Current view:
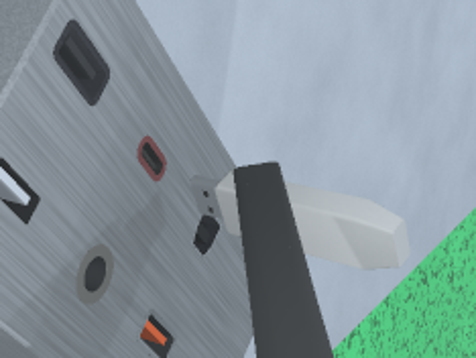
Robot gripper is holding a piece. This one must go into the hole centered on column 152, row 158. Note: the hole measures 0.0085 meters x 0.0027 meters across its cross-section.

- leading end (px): (197, 194)
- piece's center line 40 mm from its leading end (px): (401, 243)
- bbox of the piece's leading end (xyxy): [189, 175, 205, 213]
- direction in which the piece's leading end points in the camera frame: [-0.73, -0.20, 0.66]
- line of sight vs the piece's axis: 53°
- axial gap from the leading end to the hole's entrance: 5.2 mm
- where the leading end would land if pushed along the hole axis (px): (173, 188)
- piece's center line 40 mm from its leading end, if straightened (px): (413, 244)
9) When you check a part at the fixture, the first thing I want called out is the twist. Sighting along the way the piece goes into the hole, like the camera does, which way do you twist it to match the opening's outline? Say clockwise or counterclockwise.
counterclockwise
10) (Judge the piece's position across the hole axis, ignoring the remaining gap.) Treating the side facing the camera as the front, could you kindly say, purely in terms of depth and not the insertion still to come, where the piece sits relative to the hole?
Behind it
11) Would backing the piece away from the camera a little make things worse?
Yes
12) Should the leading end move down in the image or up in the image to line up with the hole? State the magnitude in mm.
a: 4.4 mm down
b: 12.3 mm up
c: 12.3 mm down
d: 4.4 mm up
d
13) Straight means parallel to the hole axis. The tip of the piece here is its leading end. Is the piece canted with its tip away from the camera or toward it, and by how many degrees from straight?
Tip away from the camera, 7°
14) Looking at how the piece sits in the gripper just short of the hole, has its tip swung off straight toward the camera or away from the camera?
Its tip has swung 7° away from the camera.
